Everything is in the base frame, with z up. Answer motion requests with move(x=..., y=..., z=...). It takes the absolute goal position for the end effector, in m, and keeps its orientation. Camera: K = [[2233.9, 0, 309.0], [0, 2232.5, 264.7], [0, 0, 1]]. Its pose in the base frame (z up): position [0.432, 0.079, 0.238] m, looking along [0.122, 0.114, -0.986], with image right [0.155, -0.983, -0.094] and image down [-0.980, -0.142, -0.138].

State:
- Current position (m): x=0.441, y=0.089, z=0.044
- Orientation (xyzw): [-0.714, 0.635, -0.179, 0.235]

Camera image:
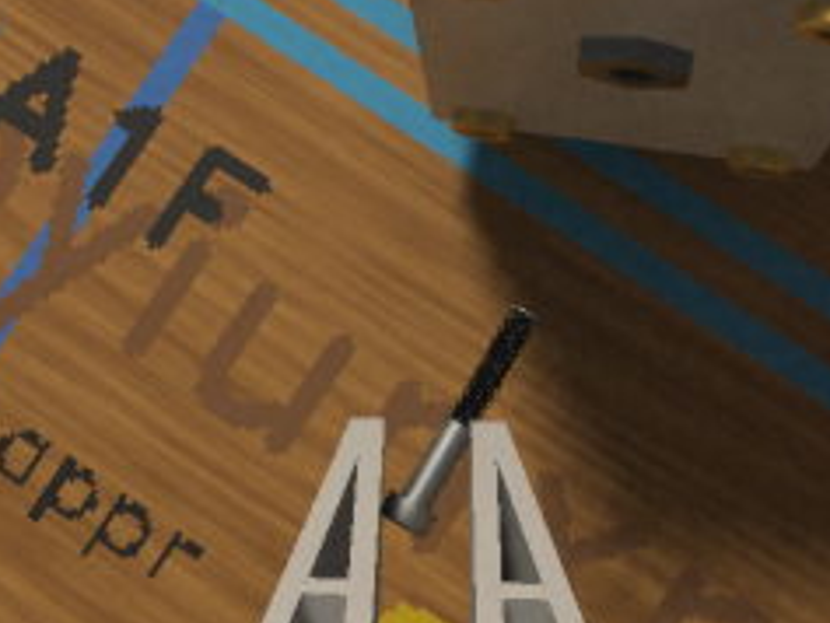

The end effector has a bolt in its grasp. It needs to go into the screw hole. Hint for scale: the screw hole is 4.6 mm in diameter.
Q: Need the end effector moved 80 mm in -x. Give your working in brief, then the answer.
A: Now at x=0.441, y=0.089, z=0.044
Move by x=-0.080, y=0.000, z=0.000
x: 0.441 - 0.080 = 0.361
y: 0.089 + 0.000 = 0.089
z: 0.044 + 0.000 = 0.044
Final answer: move(x=0.361, y=0.089, z=0.044)
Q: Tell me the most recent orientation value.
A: [-0.714, 0.635, -0.179, 0.235]
